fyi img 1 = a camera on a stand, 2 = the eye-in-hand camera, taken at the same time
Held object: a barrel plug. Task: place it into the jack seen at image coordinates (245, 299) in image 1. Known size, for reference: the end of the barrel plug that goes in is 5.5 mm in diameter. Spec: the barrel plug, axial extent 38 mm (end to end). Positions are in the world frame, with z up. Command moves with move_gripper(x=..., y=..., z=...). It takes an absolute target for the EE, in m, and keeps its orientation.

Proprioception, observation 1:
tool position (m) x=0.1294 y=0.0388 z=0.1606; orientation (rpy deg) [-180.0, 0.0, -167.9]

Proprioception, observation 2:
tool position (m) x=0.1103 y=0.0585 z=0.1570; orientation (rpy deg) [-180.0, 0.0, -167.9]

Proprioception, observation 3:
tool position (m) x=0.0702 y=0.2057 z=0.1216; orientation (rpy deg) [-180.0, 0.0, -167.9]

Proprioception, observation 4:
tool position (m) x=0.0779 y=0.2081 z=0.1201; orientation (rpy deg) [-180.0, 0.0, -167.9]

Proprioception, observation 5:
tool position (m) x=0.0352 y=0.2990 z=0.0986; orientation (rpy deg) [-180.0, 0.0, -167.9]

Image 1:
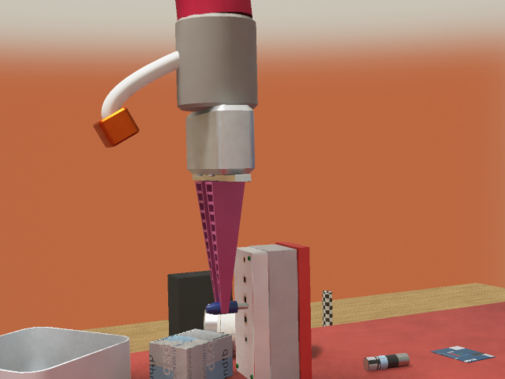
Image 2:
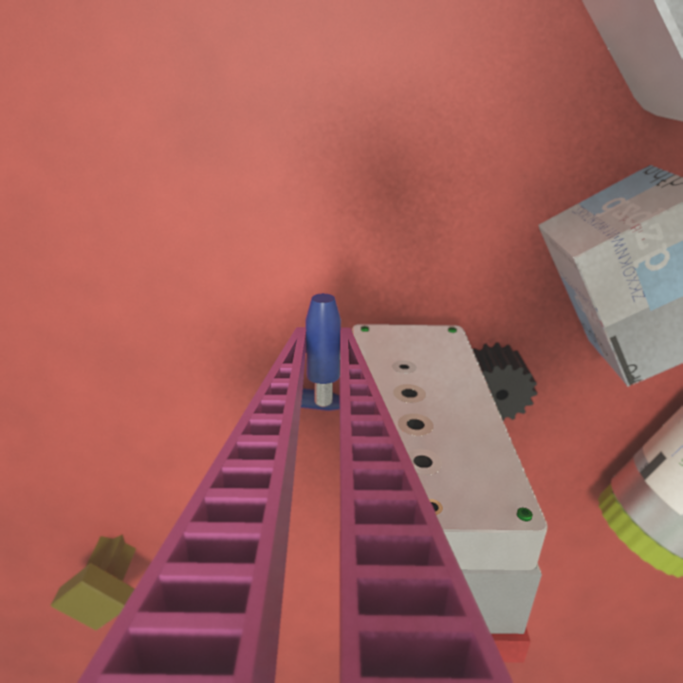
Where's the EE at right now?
x=0.0352 y=0.2990 z=0.0986

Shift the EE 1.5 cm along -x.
move_gripper(x=0.0202, y=0.2990, z=0.0986)

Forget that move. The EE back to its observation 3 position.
move_gripper(x=0.0702, y=0.2057, z=0.1216)
